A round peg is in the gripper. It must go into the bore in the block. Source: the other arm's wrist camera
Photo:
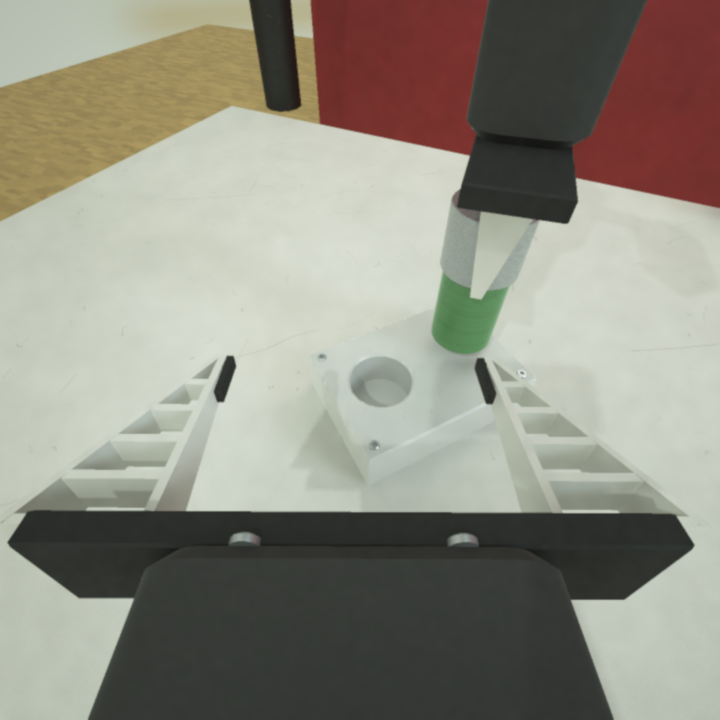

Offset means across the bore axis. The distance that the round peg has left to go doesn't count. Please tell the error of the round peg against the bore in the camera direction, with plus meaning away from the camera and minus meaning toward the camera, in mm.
+29 mm
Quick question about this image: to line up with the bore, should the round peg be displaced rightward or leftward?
It should be displaced leftward.
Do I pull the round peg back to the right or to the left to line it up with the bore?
left
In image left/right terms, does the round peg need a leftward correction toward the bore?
Yes
